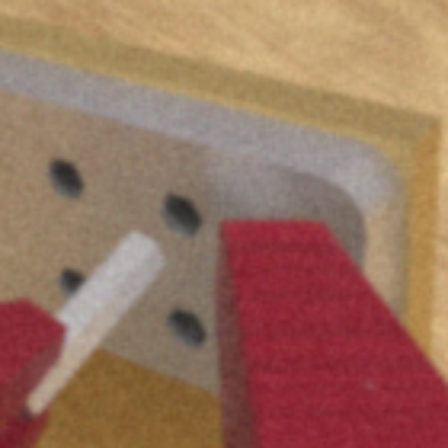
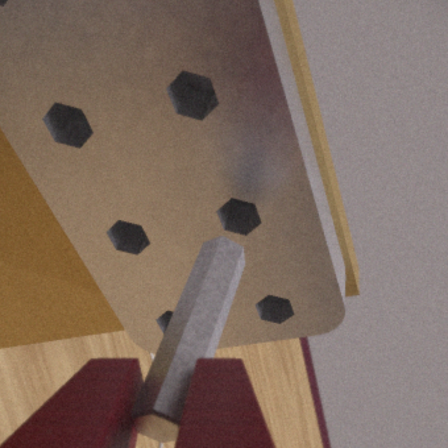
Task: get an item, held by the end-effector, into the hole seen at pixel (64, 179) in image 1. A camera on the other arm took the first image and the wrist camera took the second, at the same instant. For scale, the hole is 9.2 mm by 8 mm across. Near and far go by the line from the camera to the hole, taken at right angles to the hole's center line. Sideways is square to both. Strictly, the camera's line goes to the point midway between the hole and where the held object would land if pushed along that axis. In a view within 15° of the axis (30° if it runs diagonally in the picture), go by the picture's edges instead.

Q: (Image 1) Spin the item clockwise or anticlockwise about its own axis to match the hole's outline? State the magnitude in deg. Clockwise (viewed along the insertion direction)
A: 15° anticlockwise

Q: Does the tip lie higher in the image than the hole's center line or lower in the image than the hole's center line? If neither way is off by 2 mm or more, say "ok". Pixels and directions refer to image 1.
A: Lower

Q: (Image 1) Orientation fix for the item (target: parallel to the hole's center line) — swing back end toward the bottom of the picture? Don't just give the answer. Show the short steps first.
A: Tip at [145, 251]
20 mm back along its center line: [80, 325]
If it were straight, that would be at [74, 311]
The difference has a component of 14.5 px toward the bottom of the picture
At about 6.34 px/mm, that's 14.5 / 6.34 = 2.3 mm
Its back end leans asin(2.3 / 20) = 7° that way, so its tip points toward the top of the picture
Answer: No

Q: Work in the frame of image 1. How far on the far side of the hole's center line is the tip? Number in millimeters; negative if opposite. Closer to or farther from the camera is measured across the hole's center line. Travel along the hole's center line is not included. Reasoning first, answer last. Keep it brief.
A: Image 1: tip at [145, 251], hole at [64, 179]
Image 2: tip at [225, 251], hole at [192, 96]
Let g be the gap along the axis, d the offset away from image 1's camera, and s the offset downward in image 1
s ≈ 18.7 mm
In image 1 it looks -3.8 mm out along the axis: 0.75 g + 0.66 d - 0.03 s = -3.8
In image 2 it looks 16.7 mm across the axis (right is positive): -1.0 d - 0.03 s = 16.7
Solving: g = 10.9 mm, d = -17.3 mm
Answer: -17.3
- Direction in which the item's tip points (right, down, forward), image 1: [0.54, -0.51, 0.67]
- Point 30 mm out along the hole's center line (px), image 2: [149, 190]
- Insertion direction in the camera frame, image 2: [0.07, -0.66, 0.74]
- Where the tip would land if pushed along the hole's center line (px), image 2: [233, 218]
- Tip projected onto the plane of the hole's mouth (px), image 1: [180, 220]

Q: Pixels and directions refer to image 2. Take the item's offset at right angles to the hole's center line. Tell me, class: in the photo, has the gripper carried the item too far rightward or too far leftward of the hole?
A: It has carried it too far rightward.

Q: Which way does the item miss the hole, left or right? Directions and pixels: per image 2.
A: right
